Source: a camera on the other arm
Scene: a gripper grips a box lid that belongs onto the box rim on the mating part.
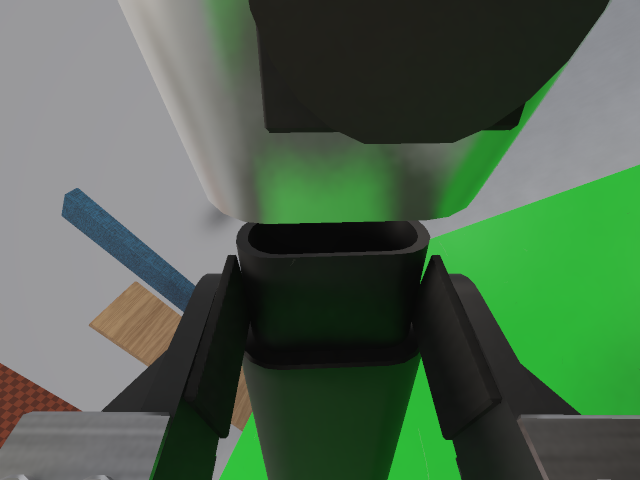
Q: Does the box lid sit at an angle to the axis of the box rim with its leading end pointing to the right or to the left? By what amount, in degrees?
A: 3° left
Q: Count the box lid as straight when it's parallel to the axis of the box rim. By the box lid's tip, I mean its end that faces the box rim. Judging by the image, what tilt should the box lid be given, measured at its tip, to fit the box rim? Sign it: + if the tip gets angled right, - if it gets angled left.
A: 3°
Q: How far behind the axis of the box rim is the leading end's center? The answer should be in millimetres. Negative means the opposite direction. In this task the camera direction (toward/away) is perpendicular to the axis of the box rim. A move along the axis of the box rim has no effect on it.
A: -3.0
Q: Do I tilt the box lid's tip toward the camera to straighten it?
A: Yes.
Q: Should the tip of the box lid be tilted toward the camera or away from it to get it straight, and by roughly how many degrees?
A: Toward the camera, 25°
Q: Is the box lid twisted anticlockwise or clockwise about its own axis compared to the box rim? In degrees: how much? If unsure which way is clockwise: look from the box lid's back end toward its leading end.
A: 0°
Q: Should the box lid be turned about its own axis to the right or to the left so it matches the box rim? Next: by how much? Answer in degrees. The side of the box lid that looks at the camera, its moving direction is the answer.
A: 0°
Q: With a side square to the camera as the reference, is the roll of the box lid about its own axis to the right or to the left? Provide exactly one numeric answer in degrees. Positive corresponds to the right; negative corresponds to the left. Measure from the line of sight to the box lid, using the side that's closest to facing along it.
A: 9
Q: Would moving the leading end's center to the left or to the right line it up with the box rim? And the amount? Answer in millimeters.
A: 1.0 mm left
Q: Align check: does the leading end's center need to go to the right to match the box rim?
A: no
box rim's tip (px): x=332, y=231
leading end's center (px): x=339, y=165
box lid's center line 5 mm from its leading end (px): x=342, y=138
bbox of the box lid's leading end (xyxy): [202, 120, 477, 225]
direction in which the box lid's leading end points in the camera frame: [0.00, 0.57, 0.82]
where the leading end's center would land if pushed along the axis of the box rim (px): x=337, y=239
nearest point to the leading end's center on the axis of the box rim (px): x=333, y=159
